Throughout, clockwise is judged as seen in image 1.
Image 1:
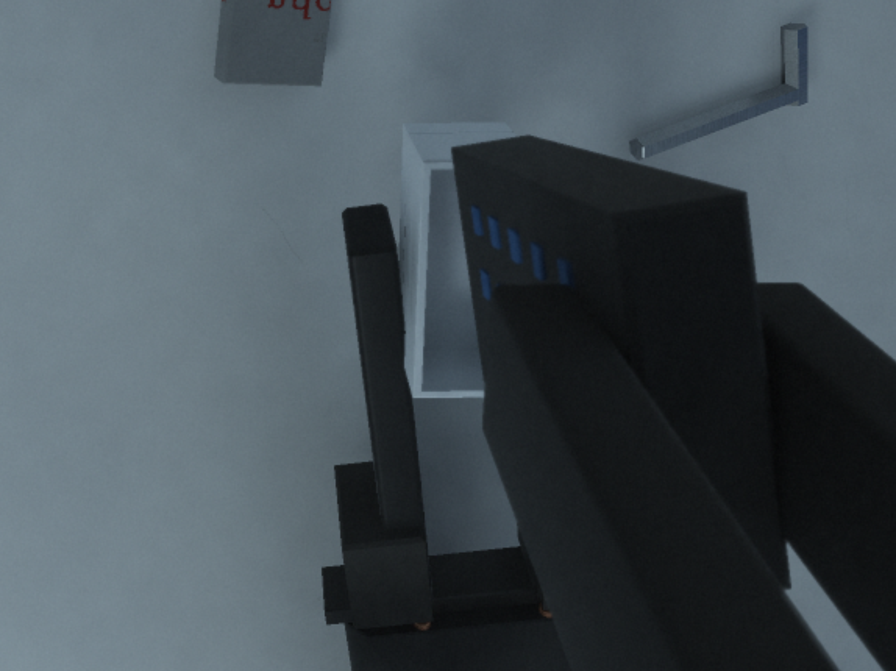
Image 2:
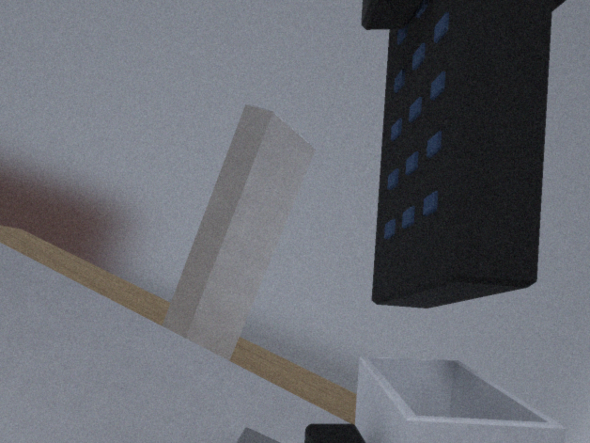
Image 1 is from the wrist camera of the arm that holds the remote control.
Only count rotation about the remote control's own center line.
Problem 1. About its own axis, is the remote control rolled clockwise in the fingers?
No
